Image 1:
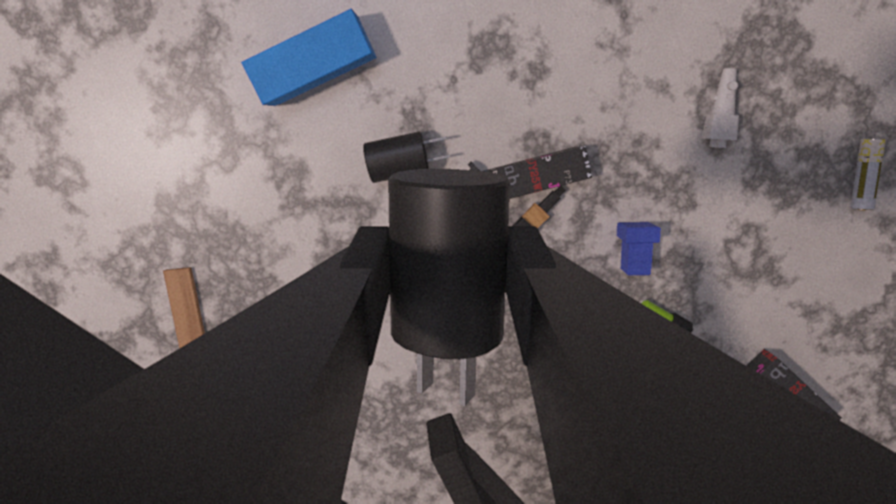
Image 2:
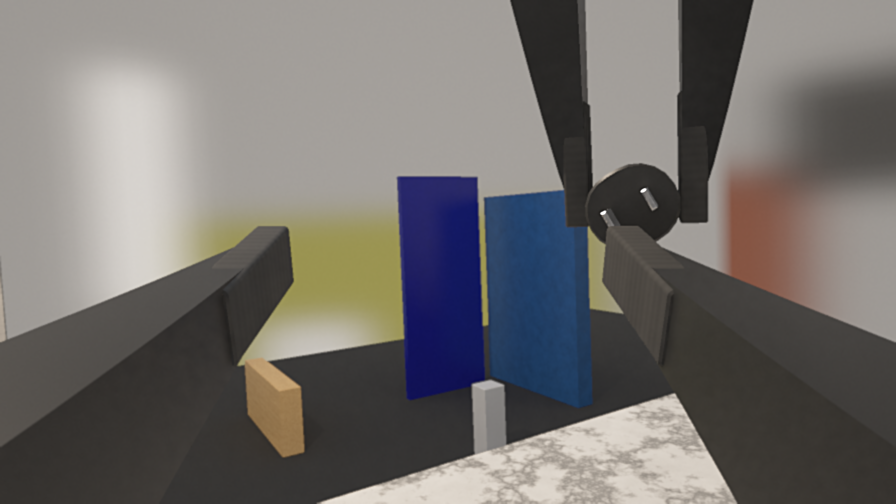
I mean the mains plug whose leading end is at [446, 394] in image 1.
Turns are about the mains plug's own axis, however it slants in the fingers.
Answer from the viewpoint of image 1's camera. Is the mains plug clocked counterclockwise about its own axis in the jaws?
no
